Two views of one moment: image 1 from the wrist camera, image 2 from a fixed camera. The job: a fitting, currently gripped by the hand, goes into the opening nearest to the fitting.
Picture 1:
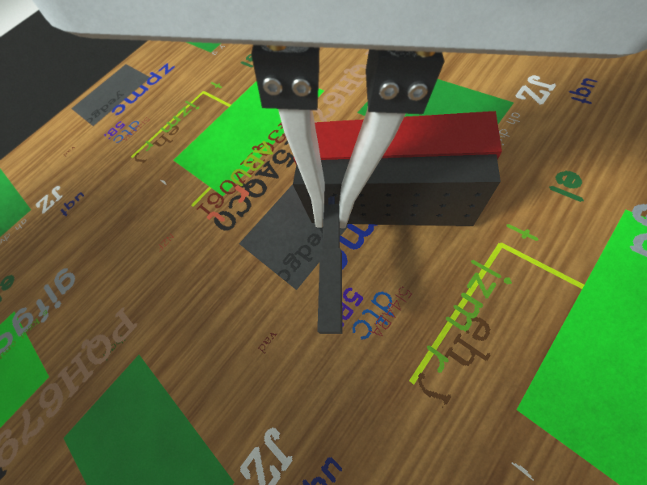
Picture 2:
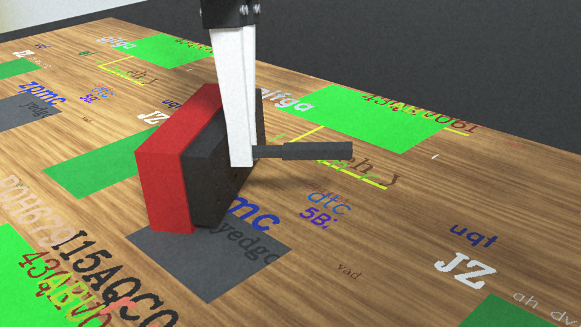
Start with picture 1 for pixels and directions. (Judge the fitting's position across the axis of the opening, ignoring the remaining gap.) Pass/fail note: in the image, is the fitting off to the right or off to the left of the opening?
Off to the left
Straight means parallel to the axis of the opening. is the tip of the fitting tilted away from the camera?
yes
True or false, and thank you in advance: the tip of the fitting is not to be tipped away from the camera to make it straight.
True
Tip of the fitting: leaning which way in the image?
Left
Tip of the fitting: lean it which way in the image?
Right
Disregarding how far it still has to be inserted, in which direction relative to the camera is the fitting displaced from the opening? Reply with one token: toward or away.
toward
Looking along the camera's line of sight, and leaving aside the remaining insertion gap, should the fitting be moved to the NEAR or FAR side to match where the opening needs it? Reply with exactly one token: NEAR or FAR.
FAR
